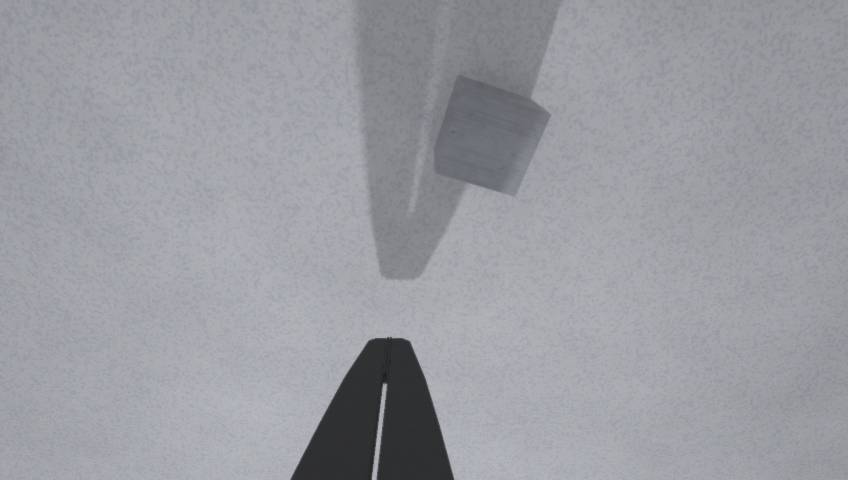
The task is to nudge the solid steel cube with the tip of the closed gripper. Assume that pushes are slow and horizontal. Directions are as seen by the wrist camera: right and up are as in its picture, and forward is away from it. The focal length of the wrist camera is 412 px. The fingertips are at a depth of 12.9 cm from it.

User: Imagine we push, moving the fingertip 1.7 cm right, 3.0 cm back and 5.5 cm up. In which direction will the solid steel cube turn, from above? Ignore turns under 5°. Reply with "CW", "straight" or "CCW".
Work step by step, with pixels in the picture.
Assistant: The push goes from (389, 342) to (451, 144).
In the picture, it goes mostly up.
The center of mass is at (485, 133). Projected to the push's height, it's at (487, 137).
The push's line passes left of the center of mass.
Pushing up, left of the center of mass, turns it clockwise.
Answer: CW
